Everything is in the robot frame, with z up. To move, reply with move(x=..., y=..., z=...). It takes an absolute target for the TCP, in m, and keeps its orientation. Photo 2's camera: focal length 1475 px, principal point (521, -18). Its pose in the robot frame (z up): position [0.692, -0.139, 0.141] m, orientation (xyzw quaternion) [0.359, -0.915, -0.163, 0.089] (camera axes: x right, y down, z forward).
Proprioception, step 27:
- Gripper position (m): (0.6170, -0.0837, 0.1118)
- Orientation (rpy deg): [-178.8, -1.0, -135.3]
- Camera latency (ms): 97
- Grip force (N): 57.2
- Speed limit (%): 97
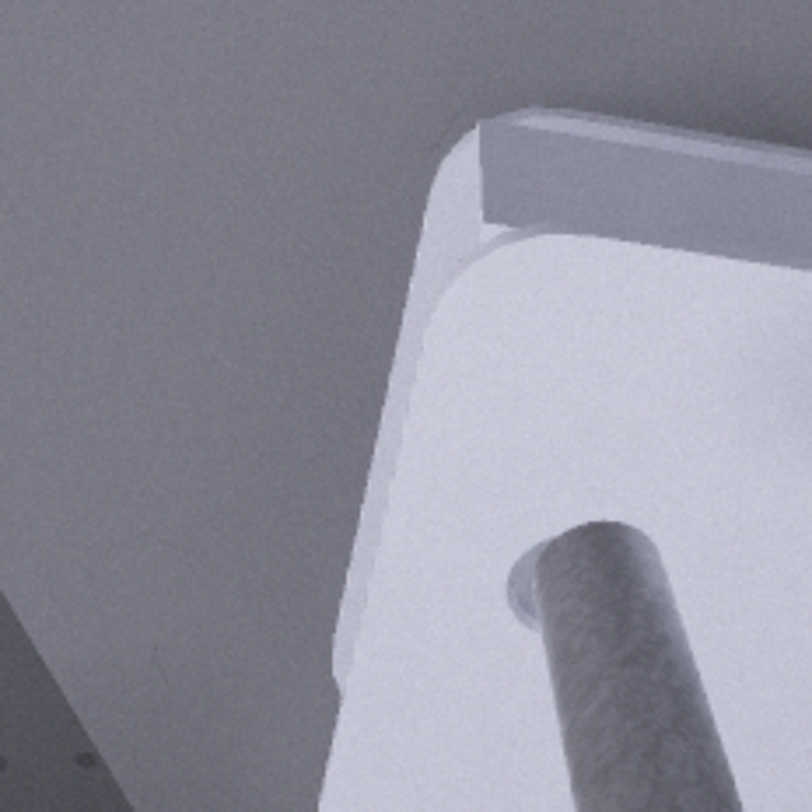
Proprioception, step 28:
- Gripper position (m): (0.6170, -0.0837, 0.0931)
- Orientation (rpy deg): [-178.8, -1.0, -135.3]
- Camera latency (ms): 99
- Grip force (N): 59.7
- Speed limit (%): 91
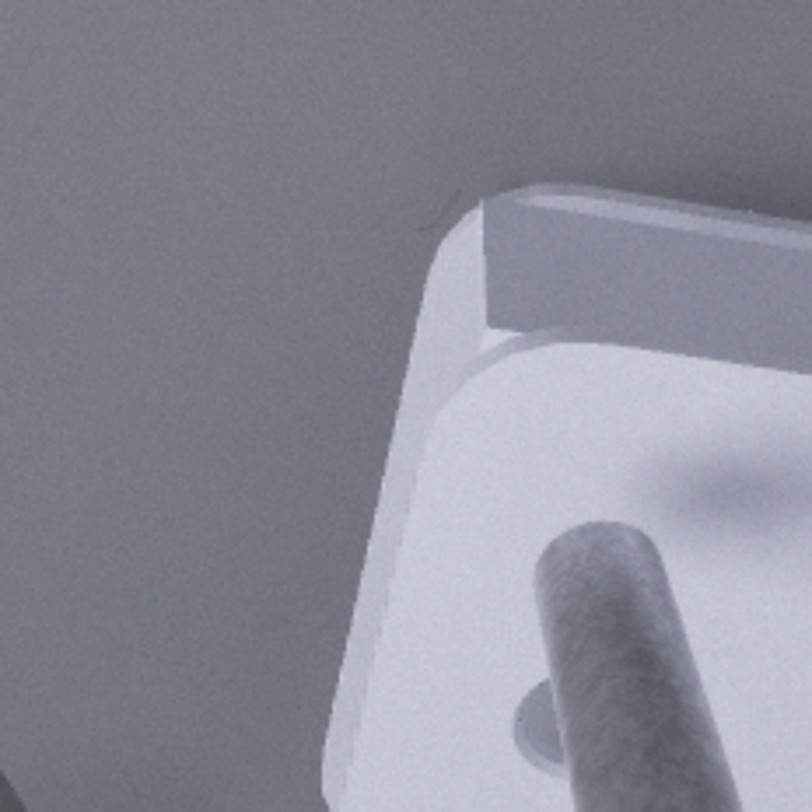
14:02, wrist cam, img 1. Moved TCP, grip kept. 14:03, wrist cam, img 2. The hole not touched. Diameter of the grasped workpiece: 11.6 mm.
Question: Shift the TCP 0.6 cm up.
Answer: move(x=0.6170, y=-0.0837, z=0.0991)
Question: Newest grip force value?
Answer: 59.7 N
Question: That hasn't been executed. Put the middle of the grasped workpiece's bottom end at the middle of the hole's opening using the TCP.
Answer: move(x=0.5965, y=-0.0630, z=0.0837)
